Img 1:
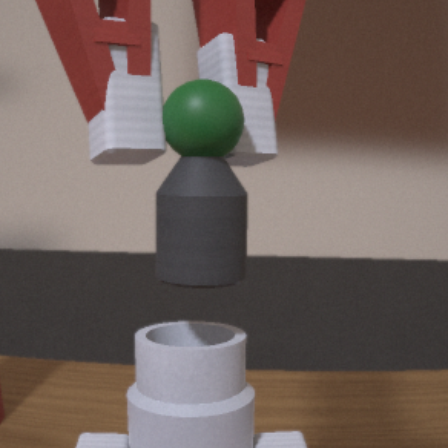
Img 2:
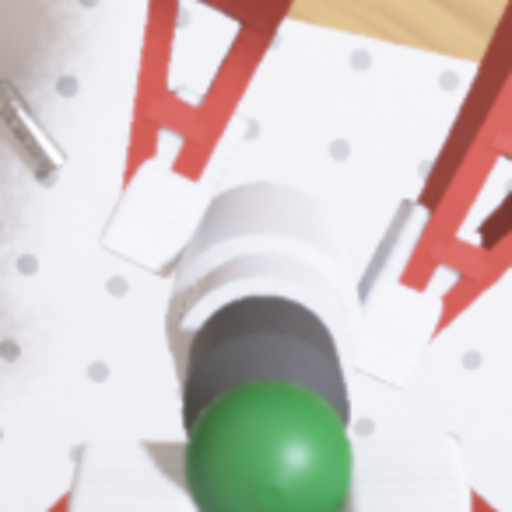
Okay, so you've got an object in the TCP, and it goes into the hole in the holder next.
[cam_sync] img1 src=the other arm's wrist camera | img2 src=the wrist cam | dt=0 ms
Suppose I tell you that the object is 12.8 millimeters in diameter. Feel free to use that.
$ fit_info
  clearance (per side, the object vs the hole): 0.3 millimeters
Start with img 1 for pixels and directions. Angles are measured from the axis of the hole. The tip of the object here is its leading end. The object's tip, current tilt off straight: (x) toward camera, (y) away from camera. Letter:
y
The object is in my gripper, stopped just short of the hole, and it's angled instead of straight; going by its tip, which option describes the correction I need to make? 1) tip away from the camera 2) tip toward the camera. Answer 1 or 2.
2
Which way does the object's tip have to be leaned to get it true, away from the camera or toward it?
Toward
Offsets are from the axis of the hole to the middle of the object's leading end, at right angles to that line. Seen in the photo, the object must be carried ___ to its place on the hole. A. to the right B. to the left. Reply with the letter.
B
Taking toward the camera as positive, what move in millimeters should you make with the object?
-2.9 mm
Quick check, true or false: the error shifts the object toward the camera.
True
